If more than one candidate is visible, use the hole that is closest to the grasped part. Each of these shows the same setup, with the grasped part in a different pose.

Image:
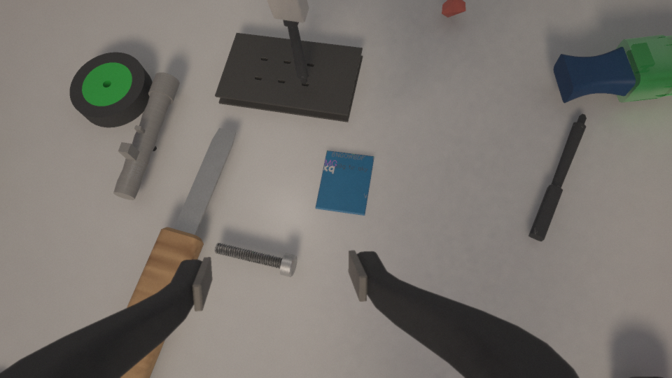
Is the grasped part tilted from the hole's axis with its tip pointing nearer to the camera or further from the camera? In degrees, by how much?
2 deg nearer
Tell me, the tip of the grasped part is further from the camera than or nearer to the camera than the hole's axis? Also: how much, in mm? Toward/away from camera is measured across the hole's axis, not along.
1 mm nearer
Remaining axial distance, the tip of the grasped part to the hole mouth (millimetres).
2 mm

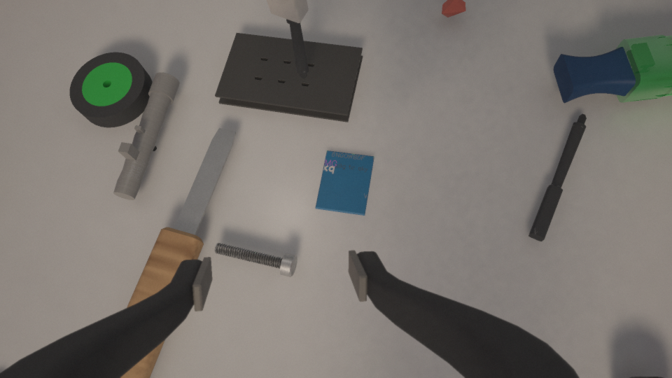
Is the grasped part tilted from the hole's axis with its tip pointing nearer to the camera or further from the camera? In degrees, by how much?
1 deg further
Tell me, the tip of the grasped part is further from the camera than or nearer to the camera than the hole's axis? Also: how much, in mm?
2 mm nearer
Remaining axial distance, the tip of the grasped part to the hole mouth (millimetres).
9 mm

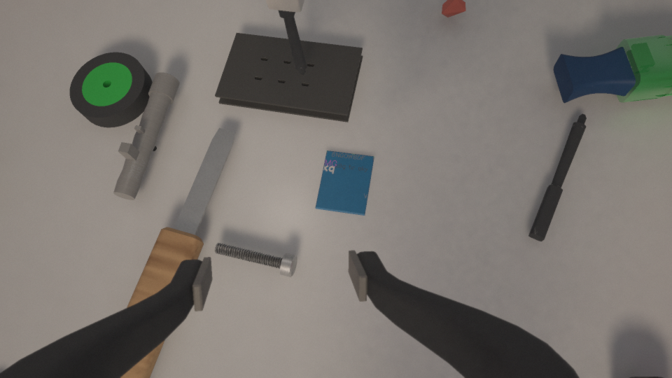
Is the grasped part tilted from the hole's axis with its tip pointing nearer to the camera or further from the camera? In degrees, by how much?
0 deg
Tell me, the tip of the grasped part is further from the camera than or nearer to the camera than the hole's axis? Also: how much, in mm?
0 mm
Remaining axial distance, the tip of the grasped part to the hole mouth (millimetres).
10 mm

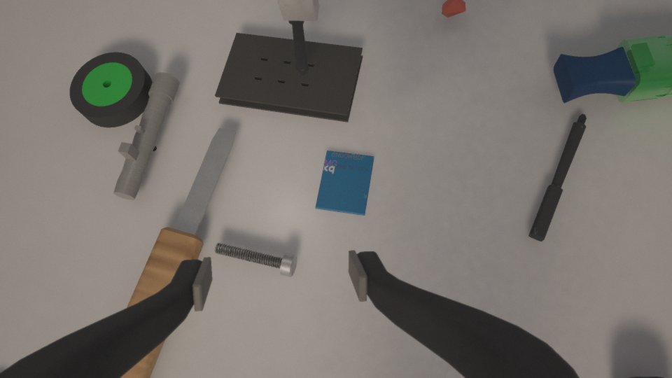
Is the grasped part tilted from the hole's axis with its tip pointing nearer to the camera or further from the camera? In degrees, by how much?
5 deg further
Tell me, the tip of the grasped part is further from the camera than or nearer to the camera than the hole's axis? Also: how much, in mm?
2 mm nearer
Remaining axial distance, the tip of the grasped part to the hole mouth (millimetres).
11 mm
